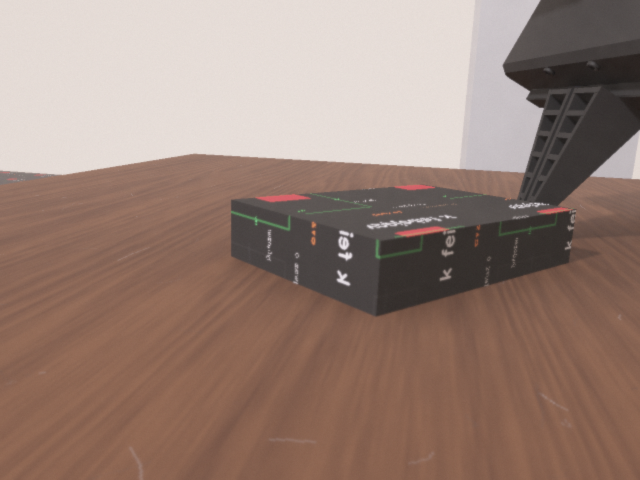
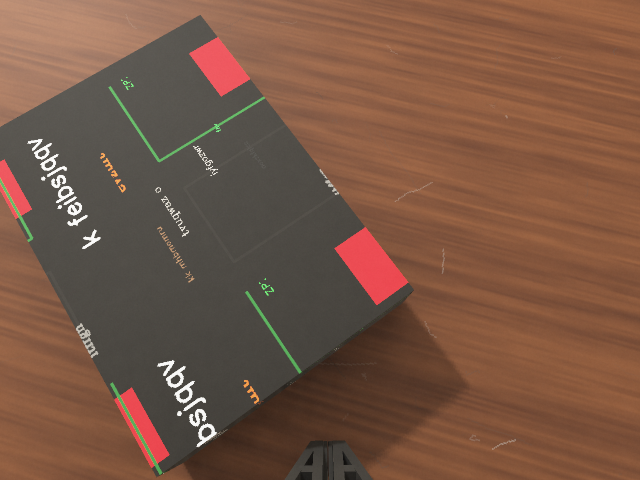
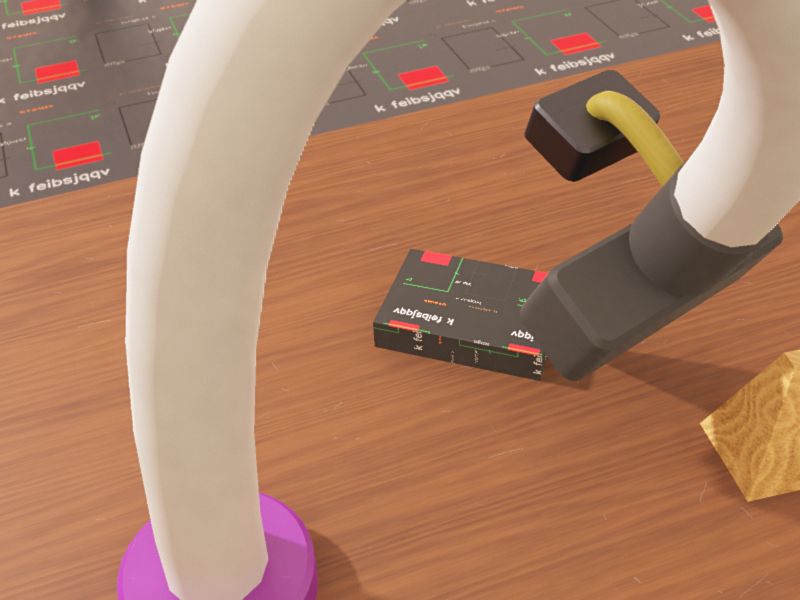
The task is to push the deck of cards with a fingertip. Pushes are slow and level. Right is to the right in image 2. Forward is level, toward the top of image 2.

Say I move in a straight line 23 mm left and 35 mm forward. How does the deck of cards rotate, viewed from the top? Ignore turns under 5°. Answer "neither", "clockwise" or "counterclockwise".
neither
